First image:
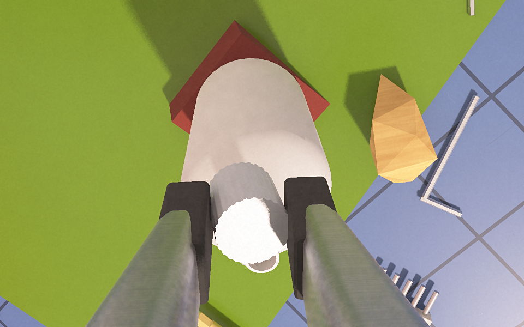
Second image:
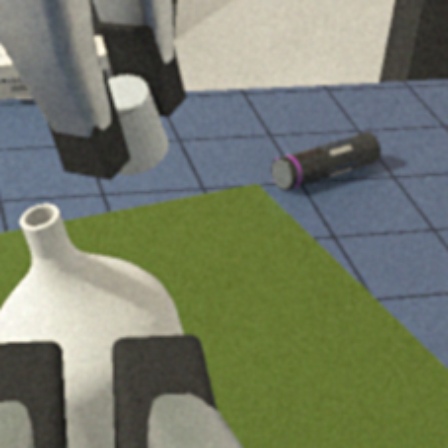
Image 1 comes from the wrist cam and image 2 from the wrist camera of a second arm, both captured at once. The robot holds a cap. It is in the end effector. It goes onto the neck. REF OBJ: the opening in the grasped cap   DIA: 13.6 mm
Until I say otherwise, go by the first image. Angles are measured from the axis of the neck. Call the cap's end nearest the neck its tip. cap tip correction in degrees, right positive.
7.9

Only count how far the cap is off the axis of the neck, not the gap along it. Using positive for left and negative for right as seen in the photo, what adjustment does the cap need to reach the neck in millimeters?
-4.9 mm

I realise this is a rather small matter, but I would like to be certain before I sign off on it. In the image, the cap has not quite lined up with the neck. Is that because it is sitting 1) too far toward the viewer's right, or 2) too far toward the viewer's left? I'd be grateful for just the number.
2

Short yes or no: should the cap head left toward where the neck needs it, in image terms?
No

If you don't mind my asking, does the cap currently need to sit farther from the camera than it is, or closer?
farther

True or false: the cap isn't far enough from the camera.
True
